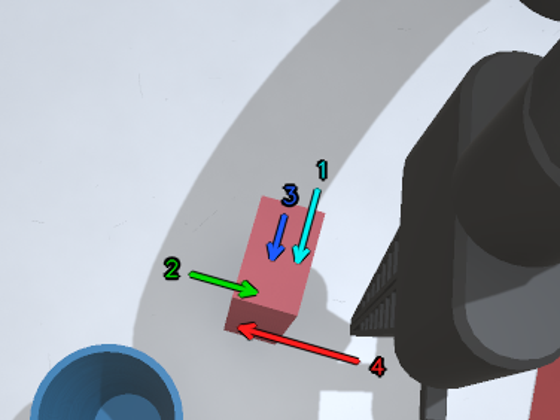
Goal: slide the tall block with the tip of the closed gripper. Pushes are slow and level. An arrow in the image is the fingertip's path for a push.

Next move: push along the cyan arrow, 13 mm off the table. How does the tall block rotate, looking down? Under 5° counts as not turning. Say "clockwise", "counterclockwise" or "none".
clockwise

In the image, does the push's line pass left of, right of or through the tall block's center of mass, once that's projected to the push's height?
Right of it

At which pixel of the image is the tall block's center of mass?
(269, 277)

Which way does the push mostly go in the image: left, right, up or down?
down

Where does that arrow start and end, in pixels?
From (317, 190) to (298, 260)
